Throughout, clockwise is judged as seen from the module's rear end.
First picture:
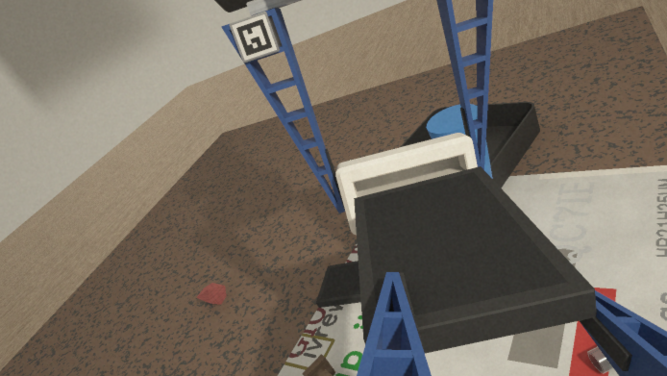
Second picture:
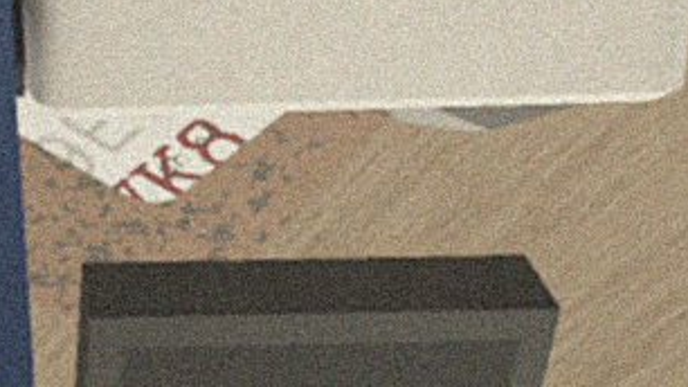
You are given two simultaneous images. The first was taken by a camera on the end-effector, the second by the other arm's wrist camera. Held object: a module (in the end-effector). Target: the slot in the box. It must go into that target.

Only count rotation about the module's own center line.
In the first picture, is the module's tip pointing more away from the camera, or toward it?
Away

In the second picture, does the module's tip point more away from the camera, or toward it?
Toward

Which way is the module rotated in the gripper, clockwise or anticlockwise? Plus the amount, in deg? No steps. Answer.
Anticlockwise, 16.4 degrees

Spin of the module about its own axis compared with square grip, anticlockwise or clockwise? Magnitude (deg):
Anticlockwise, 16.4 degrees
